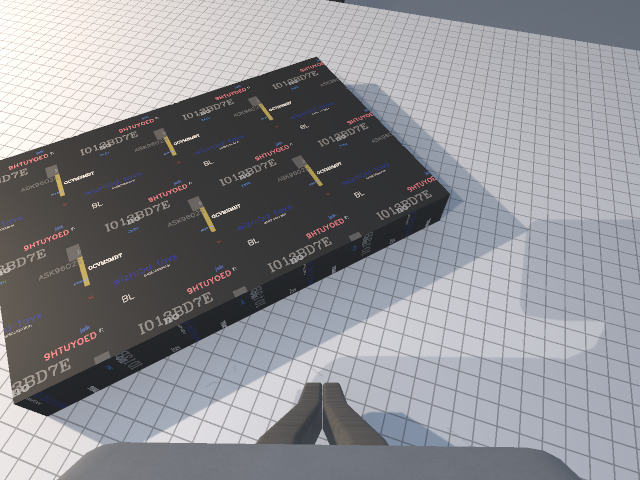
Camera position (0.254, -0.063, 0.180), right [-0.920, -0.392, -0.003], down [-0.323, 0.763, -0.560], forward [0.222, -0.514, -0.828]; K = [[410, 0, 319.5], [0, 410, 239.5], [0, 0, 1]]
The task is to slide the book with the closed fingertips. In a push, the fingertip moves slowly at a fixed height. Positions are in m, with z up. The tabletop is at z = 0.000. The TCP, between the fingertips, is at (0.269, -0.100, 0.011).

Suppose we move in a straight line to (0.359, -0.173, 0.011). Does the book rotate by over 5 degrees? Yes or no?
No
